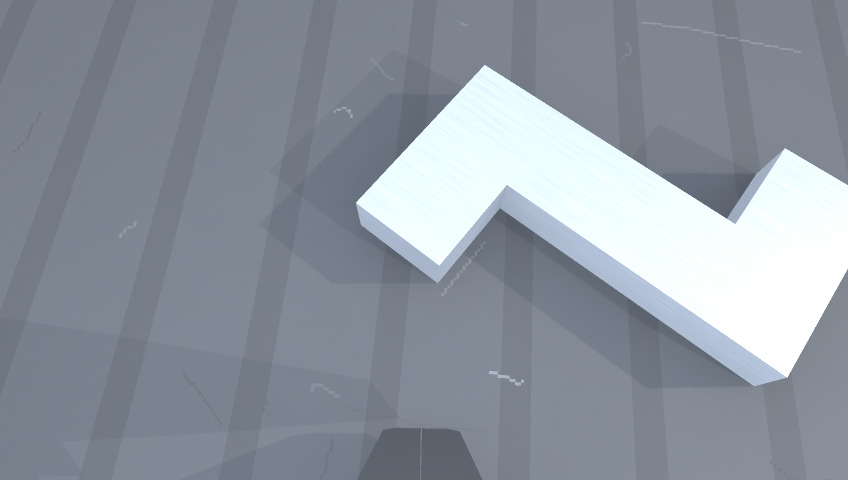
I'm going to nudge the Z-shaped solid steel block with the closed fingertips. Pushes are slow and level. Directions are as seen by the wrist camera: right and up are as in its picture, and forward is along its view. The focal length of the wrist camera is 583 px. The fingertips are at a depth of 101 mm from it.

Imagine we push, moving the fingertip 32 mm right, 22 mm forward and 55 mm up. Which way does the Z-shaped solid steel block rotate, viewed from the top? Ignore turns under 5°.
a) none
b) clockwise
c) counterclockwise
b
